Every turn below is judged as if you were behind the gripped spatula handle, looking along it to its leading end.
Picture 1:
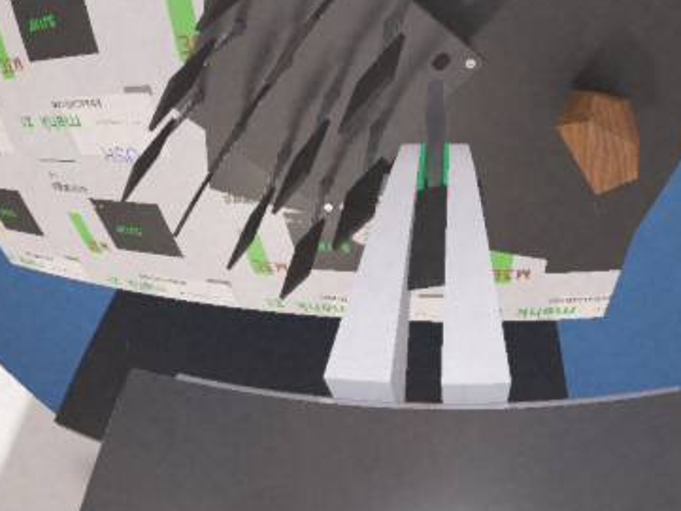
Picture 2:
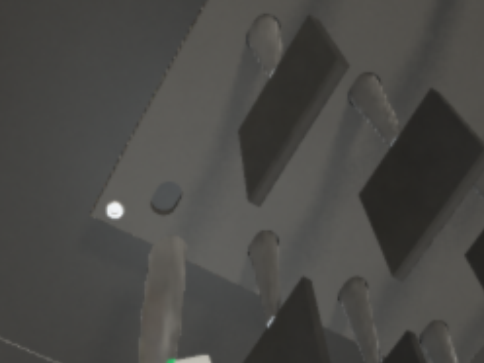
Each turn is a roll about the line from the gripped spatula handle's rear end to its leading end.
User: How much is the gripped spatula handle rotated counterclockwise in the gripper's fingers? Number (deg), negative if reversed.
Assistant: 12
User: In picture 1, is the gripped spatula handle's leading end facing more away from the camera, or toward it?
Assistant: away
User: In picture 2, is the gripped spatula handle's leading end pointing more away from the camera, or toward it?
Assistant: away
